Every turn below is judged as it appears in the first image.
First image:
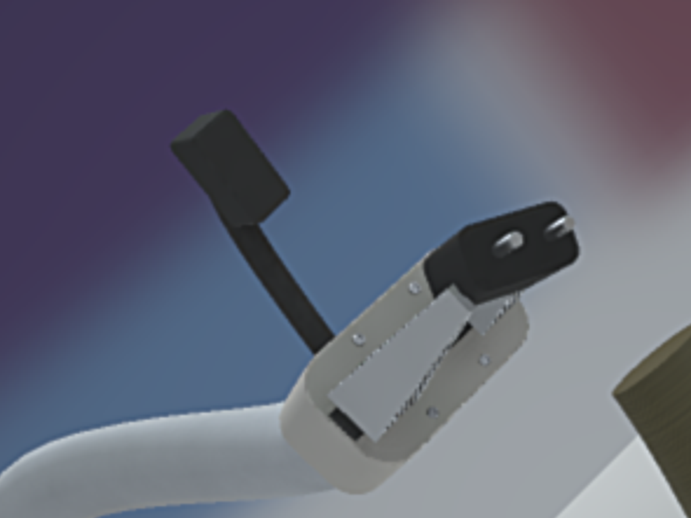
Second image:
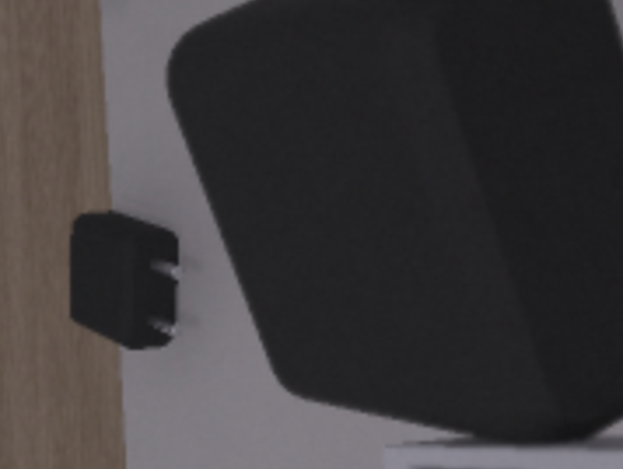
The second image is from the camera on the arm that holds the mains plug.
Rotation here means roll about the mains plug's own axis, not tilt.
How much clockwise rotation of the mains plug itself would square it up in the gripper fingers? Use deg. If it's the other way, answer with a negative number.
-22

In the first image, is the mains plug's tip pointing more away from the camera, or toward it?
Toward
